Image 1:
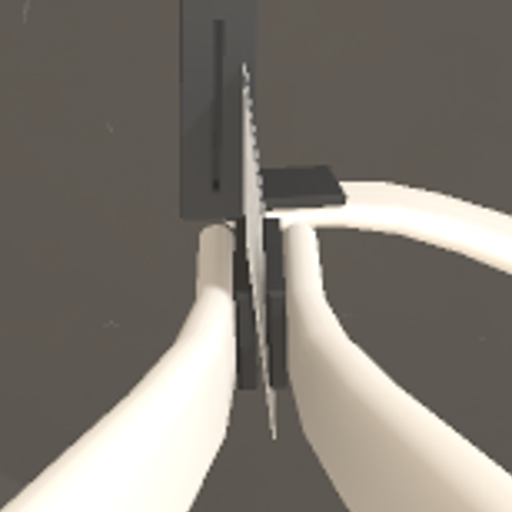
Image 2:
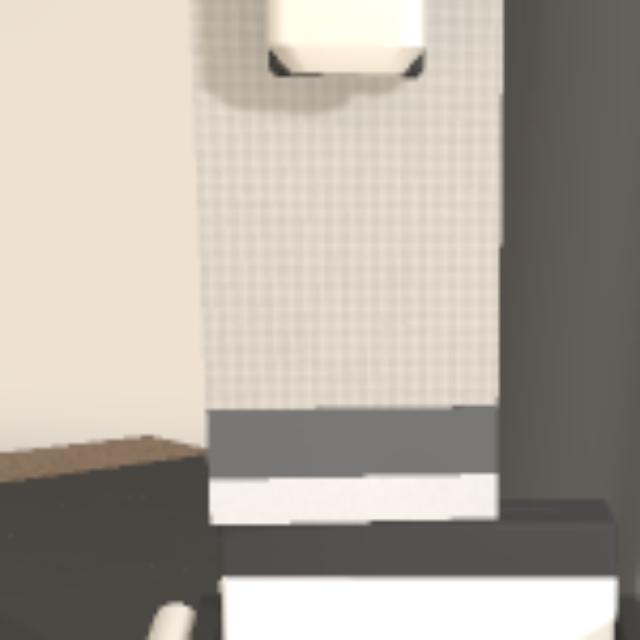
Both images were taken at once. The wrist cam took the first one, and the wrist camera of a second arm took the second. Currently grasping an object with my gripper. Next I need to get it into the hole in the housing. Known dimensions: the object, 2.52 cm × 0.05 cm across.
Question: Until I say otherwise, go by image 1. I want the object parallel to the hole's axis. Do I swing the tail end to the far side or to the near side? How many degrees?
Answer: 0°
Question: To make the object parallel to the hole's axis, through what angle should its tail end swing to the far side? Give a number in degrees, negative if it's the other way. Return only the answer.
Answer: 0
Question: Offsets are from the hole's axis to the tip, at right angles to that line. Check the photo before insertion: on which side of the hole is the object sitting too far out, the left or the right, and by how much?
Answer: The right, 5.4 mm
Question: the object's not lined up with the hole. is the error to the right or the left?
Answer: to the right
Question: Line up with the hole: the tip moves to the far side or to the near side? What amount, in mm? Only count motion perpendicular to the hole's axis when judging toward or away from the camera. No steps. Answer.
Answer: 5.7 mm to the near side
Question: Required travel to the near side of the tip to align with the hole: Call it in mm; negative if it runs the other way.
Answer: 5.7
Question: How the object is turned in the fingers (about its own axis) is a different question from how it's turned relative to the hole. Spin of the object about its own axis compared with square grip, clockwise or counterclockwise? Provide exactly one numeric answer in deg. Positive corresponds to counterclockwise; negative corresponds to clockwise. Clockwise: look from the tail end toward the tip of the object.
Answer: 5
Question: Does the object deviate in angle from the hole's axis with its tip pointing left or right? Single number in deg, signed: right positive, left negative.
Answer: 0
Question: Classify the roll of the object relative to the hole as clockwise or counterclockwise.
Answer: counterclockwise
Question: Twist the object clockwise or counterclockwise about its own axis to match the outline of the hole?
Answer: clockwise
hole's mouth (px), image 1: (217, 109)
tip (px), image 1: (254, 147)
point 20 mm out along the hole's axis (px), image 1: (215, 163)
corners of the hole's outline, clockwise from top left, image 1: (215, 23), (222, 23), (219, 190), (212, 190)
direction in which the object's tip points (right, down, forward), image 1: [-0.05, -0.47, 0.88]
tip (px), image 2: (355, 521)
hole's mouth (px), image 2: (419, 510)
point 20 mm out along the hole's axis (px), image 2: (419, 286)
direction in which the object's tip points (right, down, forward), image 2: [-0.01, 0.95, 0.31]
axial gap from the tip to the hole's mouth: 0.2 mm
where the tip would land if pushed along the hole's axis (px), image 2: (355, 523)
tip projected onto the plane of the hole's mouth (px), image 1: (254, 146)
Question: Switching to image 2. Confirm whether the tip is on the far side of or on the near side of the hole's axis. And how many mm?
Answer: 5.4 mm to the near side
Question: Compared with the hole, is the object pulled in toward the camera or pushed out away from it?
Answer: Pulled in
